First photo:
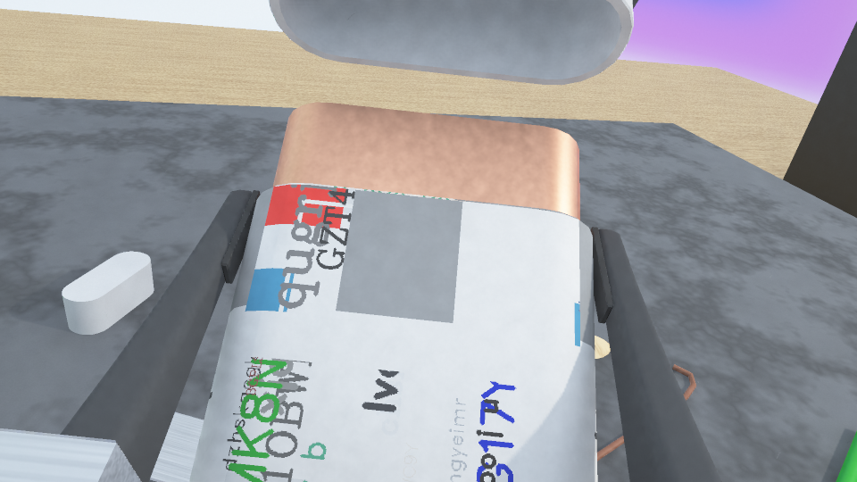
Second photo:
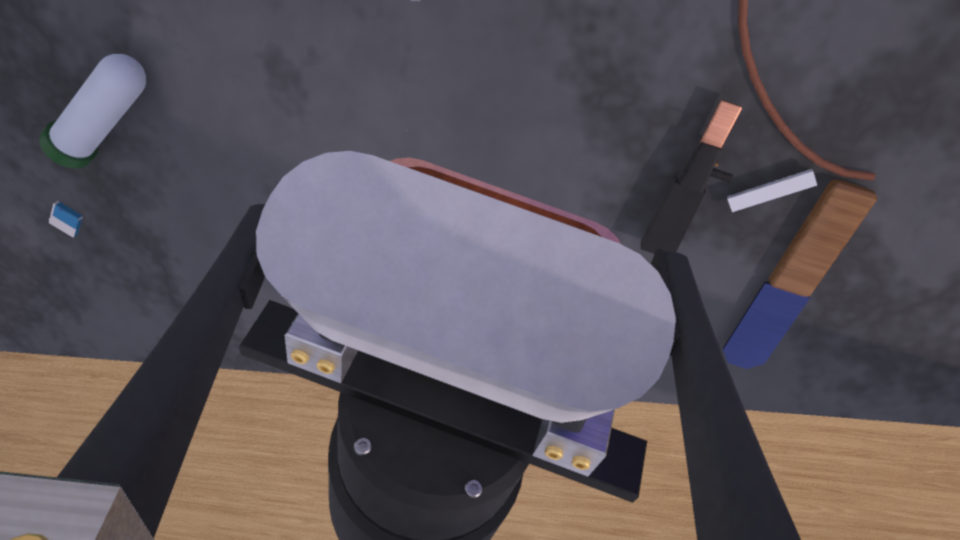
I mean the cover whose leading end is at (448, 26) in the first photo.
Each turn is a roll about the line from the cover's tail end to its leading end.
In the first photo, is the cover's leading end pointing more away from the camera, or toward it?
toward

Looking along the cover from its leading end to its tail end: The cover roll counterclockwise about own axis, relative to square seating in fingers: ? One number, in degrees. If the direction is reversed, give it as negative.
14

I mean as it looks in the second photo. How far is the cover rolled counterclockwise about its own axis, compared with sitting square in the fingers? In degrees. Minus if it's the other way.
-14

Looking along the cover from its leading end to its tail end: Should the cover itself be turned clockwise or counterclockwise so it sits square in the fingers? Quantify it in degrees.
14° clockwise
